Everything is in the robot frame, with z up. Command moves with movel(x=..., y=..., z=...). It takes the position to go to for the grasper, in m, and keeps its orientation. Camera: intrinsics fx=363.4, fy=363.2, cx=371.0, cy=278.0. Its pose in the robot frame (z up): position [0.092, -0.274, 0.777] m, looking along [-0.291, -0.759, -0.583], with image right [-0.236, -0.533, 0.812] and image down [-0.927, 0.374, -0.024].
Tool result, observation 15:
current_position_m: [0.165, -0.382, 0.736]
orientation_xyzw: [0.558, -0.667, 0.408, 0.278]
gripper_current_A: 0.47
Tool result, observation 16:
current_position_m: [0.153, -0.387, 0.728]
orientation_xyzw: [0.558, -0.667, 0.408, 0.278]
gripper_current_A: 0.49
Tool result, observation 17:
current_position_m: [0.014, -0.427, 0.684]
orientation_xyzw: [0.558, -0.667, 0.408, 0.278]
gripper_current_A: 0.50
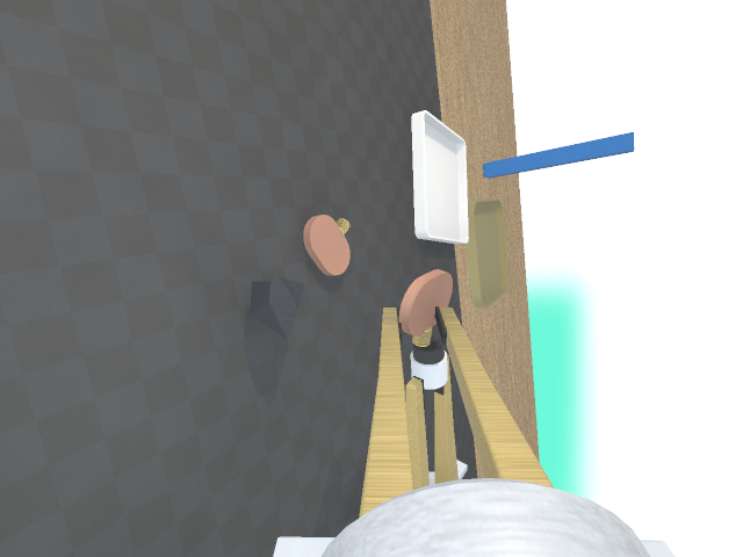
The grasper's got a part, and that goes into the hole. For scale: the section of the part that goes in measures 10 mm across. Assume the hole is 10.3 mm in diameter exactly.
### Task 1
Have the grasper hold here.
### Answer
movel(x=0.014, y=-0.427, z=0.684)
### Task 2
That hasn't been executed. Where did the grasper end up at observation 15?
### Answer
[0.165, -0.382, 0.736]
